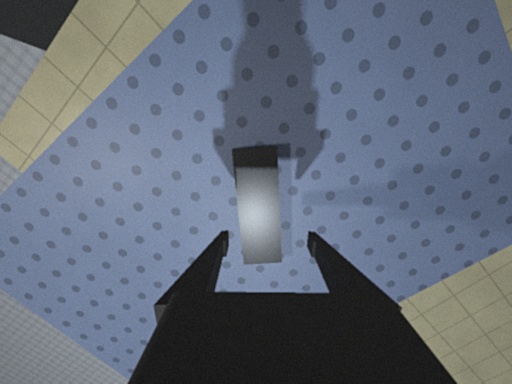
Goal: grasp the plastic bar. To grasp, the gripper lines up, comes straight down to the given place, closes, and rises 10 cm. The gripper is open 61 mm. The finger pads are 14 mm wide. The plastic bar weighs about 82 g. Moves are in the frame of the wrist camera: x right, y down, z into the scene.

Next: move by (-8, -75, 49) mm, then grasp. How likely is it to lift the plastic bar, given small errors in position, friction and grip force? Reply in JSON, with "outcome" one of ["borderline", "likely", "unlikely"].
{"outcome": "likely"}

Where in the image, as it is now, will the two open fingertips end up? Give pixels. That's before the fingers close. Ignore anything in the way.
(227, 153) and (287, 153)

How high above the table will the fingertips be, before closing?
7 mm

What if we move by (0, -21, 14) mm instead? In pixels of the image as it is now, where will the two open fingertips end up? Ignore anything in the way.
(231, 209) and (302, 209)

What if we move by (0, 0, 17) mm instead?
(231, 233) and (302, 233)

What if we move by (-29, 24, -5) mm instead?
(190, 270) and (271, 271)

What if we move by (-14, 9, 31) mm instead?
(218, 240) and (284, 240)
